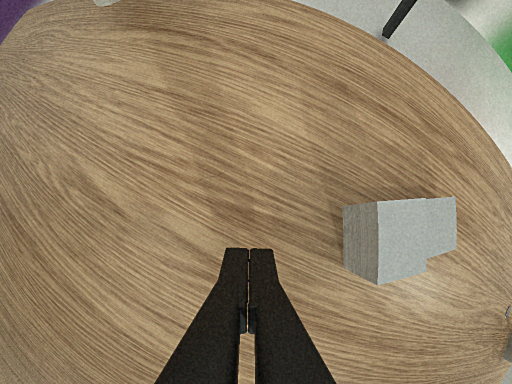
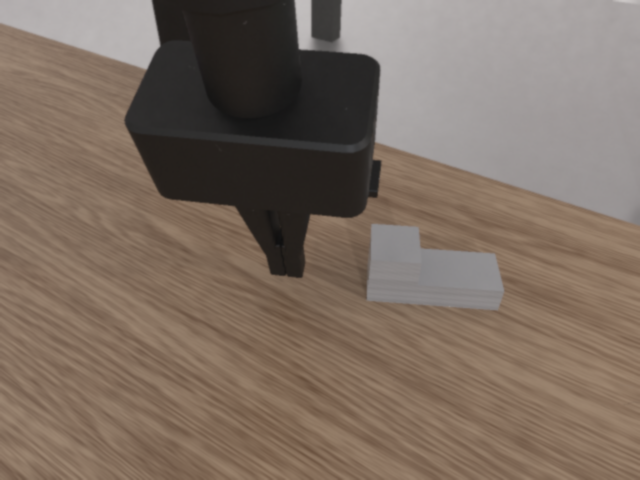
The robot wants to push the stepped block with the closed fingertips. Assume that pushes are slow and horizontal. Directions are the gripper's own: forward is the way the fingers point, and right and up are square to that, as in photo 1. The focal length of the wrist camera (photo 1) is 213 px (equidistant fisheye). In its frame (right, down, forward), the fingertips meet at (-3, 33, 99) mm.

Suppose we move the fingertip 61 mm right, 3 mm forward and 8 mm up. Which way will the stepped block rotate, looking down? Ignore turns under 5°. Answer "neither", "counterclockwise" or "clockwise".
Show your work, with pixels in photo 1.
The push goes from (248, 260) to (365, 241).
In photo 1, it goes mostly right.
The center of mass is at (405, 232).
The push's line passes through the center of mass.
Pushing right, through the center of mass, slides it with almost no turn.
Answer: neither
